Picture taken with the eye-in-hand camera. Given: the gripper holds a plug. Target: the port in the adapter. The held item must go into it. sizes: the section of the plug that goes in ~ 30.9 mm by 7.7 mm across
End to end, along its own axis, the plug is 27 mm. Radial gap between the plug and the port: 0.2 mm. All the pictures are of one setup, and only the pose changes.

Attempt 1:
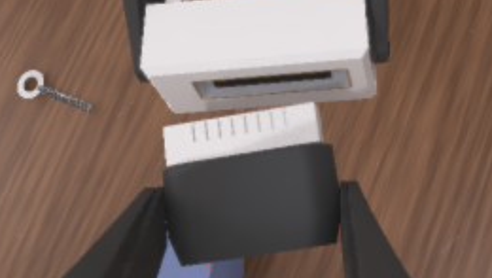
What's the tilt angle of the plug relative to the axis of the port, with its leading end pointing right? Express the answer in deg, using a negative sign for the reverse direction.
-8

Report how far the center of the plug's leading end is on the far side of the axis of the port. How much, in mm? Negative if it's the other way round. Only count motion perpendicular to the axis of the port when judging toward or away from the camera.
+1.4

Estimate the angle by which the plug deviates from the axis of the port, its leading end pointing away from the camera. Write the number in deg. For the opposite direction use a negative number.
-15

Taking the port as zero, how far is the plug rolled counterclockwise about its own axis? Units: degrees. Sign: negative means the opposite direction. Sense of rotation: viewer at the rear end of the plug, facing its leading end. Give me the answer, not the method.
0
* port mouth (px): [272, 84]

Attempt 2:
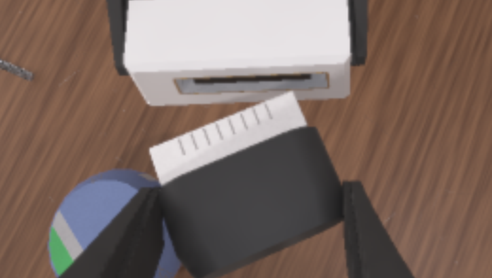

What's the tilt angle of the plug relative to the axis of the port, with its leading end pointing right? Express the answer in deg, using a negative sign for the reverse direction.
-22

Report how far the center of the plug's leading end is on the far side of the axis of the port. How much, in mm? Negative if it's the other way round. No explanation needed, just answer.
+0.5

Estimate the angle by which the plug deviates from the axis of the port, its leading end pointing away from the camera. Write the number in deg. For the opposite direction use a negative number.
-2

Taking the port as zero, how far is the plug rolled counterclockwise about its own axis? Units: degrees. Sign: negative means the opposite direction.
-2
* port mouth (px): [252, 83]

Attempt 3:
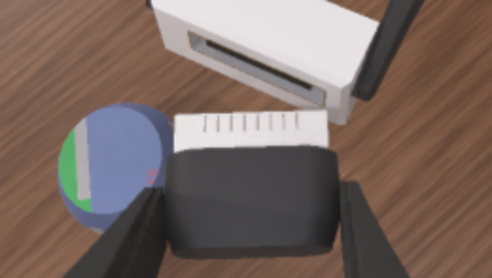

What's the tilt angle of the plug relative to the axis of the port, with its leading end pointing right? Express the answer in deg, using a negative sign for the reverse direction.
-27

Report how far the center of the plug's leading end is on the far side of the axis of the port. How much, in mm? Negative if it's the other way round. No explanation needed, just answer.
+1.9

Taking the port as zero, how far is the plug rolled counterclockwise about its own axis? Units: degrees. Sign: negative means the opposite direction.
+1
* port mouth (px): [255, 68]

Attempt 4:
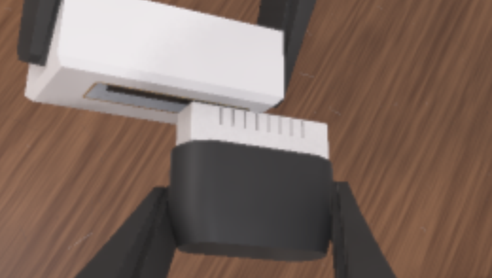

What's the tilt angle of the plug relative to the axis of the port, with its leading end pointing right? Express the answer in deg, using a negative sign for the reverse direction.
0

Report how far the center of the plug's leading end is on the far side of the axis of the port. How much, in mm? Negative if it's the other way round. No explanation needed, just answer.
+7.7

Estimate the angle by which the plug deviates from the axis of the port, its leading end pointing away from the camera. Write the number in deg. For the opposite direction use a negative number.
0

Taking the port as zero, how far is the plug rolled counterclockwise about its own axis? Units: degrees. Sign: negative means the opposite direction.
+1
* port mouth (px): [168, 103]

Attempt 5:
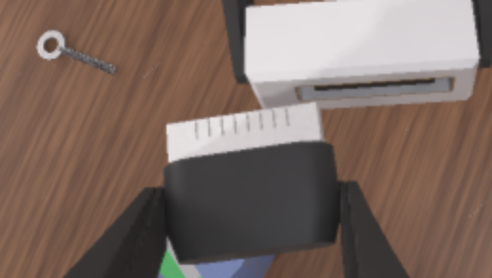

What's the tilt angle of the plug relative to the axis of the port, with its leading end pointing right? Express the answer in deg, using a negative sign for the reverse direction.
-5

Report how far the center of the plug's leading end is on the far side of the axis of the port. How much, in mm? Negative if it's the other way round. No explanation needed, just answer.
+2.0

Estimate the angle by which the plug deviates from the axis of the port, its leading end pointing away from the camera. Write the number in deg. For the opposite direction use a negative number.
-3

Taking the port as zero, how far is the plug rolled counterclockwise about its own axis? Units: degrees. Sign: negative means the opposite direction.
+2
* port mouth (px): [374, 89]

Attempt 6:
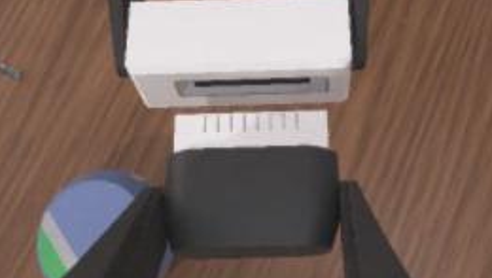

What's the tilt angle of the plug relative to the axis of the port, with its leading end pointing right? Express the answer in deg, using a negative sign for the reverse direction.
0

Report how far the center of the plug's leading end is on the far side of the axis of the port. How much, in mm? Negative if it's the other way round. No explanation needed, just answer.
0.0

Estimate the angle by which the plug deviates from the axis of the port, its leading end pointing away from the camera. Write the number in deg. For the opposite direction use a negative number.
0

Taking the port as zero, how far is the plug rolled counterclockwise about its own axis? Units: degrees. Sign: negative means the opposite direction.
0
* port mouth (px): [252, 86]
